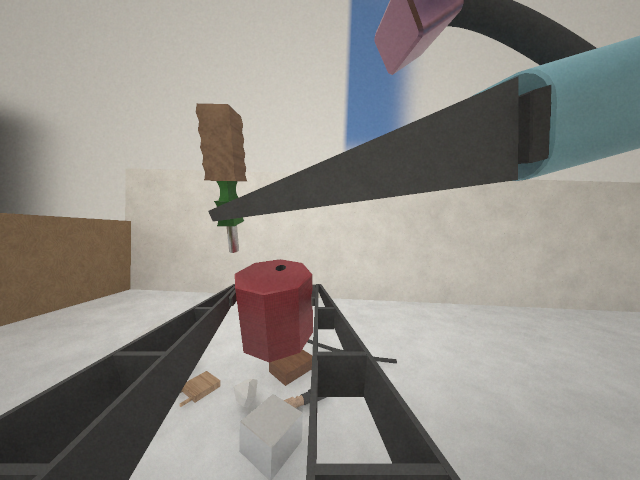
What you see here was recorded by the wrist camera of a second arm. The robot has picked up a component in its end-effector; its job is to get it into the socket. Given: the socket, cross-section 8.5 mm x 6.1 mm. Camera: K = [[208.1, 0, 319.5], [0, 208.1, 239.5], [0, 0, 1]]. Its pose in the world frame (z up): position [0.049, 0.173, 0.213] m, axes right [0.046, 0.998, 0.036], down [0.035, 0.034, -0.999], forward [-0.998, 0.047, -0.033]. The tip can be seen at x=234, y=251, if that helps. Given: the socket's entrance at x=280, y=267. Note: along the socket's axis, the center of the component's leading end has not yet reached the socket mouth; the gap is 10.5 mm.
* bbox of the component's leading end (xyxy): [229, 249, 239, 253]
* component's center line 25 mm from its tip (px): x=230, y=206
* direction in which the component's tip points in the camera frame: [-0.02, 0.97, 0.26]
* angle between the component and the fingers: 73.5 degrees
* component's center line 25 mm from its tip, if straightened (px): x=228, y=207
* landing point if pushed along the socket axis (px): x=236, y=267

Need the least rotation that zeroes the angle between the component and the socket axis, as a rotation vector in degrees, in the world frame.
[1, 1, 0]

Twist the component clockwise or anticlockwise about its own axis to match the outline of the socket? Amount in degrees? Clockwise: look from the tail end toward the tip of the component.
Can't tell exactly from this view: somewhere between 17.0 degrees clockwise and 17.0 degrees anticlockwise. I'd look again from closer, or from another side.

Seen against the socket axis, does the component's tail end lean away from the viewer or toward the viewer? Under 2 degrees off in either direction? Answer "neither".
neither

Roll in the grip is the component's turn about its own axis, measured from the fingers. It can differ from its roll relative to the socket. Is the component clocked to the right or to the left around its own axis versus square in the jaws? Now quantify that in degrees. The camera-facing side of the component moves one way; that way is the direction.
Can't tell exactly from this view: probably between 8.0 degrees left and 26.0 degrees right. A closer look or another angle would help.

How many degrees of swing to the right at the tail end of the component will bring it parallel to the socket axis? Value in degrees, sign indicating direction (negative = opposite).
-1.3

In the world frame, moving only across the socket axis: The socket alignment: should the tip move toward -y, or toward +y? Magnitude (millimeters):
26 mm +y

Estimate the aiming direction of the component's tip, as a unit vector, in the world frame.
[-0.23, 0.03, -0.97]

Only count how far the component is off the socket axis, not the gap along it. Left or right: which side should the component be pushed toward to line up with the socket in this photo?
right

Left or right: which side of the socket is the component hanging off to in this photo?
left

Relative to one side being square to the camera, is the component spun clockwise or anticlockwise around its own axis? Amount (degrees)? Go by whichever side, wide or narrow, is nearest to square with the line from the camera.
Unclear from this view: probably between 47.0 degrees clockwise and 14.0 degrees clockwise. I'd look again from closer, or from another side.
